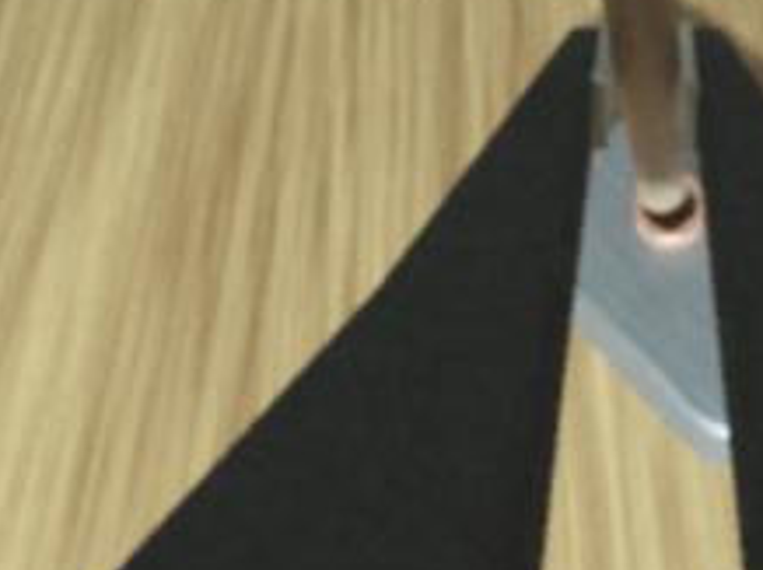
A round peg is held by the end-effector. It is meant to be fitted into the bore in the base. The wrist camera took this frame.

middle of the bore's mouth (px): (669, 201)
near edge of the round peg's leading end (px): (662, 211)
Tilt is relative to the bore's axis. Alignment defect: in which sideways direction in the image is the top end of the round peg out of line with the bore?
Left
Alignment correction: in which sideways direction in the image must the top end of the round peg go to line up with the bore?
Right
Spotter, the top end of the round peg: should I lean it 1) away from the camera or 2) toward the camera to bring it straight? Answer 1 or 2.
2
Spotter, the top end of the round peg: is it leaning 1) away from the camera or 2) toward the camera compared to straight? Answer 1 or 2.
1
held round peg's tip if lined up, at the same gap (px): (668, 183)
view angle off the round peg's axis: 23°
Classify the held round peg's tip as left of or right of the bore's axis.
left
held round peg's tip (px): (661, 186)
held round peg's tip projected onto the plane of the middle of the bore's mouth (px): (662, 205)
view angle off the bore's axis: 19°
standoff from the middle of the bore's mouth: 8.0 mm
